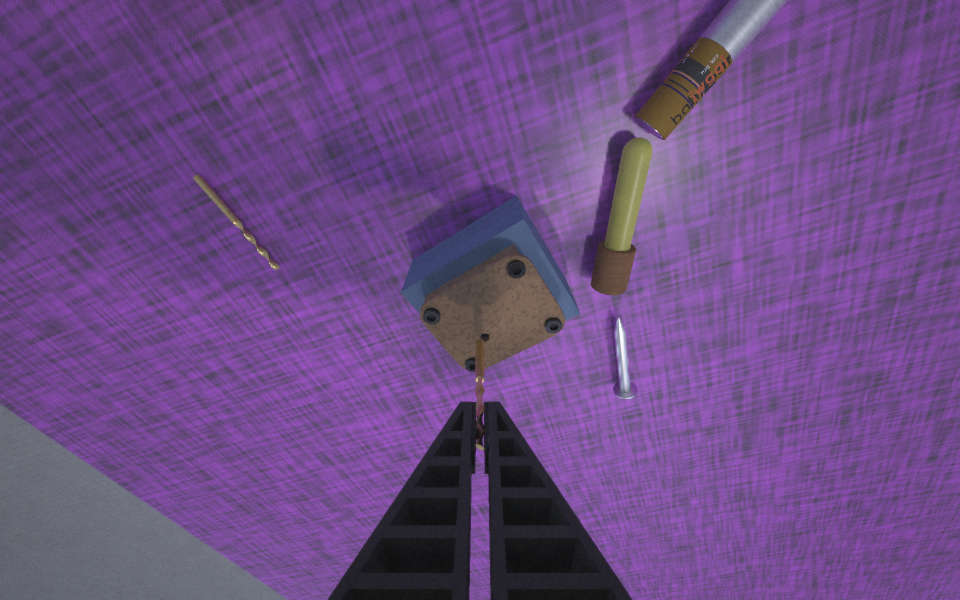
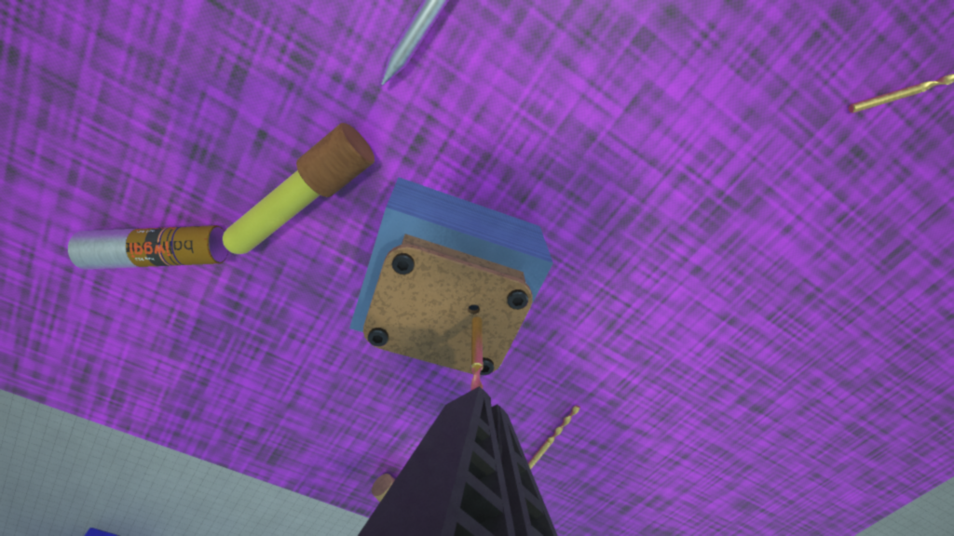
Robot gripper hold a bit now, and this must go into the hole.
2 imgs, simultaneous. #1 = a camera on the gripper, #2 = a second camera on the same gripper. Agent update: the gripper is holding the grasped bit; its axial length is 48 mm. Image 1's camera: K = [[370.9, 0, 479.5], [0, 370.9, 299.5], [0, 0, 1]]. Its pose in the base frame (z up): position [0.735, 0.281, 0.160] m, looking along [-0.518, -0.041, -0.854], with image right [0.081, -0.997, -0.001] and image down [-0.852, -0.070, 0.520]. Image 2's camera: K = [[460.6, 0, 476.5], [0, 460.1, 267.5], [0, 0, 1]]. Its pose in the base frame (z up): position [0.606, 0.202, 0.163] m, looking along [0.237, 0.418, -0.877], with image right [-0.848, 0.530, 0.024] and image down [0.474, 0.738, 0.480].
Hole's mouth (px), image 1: [484, 337]
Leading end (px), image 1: [480, 342]
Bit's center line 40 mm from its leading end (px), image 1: [480, 423]
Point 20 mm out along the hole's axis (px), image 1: [485, 372]
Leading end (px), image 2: [477, 320]
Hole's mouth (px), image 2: [473, 309]
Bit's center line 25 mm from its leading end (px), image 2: [477, 376]
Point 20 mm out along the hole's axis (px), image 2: [475, 350]
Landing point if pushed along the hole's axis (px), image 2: [476, 314]
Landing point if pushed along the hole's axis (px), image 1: [480, 337]
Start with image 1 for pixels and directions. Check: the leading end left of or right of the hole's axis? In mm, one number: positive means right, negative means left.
-1.9
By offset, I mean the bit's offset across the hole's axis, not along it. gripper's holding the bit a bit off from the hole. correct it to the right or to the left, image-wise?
to the right
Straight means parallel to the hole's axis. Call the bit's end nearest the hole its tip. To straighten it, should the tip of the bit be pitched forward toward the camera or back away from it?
The tip should be pitched forward toward the camera.
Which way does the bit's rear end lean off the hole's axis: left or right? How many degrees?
Right, 0.1°
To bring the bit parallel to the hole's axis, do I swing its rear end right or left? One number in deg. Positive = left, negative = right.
0.1
